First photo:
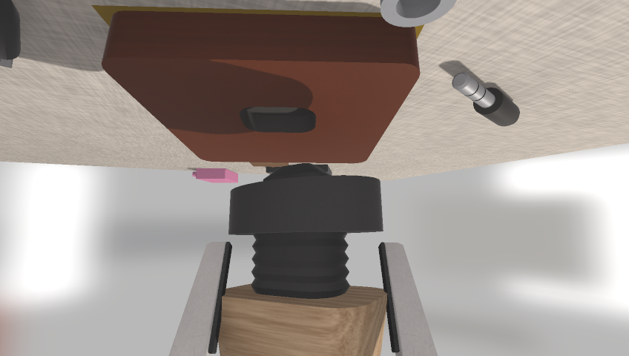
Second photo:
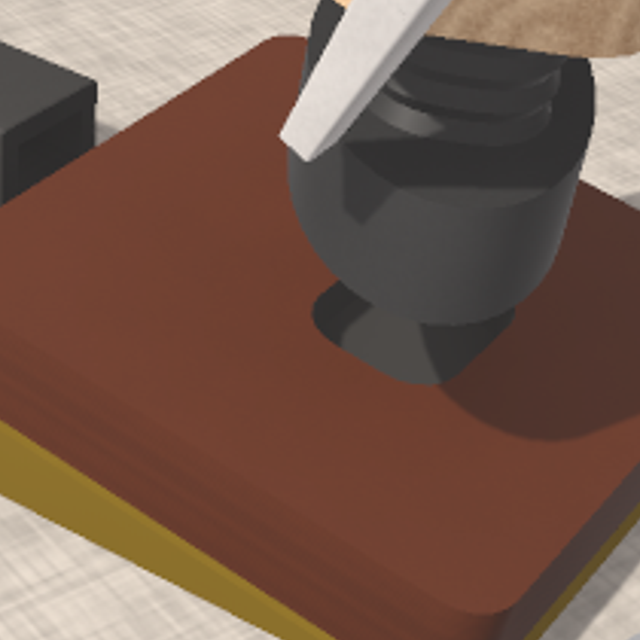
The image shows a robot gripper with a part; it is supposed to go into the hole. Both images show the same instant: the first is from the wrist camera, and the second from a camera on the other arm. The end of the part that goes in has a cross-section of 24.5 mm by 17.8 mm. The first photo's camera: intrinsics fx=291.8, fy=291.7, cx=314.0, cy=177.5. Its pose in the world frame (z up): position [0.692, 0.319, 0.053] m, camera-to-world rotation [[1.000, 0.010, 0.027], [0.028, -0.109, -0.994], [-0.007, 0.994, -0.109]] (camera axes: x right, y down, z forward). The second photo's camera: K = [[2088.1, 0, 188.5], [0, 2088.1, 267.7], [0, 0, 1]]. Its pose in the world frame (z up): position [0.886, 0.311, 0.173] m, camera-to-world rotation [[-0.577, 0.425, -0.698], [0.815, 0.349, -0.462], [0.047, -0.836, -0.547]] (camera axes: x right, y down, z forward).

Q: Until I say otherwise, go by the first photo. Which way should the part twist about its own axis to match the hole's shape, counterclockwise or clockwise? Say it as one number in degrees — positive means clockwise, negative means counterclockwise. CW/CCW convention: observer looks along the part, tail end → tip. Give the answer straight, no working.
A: 31
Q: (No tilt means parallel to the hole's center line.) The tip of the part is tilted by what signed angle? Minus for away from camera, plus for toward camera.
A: +3°
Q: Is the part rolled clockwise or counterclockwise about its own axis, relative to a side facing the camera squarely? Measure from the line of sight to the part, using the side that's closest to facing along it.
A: Counterclockwise
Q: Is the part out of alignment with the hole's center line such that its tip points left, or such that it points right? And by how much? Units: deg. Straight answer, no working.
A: Left, 1°
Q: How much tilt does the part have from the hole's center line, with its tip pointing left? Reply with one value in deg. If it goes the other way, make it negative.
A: 1
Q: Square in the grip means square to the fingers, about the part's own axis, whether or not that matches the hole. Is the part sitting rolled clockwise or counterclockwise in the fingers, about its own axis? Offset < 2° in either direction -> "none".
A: Counterclockwise
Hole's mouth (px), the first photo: (278, 121)
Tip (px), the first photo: (299, 167)
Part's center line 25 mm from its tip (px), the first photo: (299, 238)
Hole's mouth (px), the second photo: (414, 310)
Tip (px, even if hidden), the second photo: (414, 225)
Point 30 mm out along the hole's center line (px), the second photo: (473, 123)
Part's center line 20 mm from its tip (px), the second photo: (446, 88)
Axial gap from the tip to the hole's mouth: 18.1 mm
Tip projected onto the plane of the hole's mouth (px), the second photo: (380, 336)
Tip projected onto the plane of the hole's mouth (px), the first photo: (300, 121)
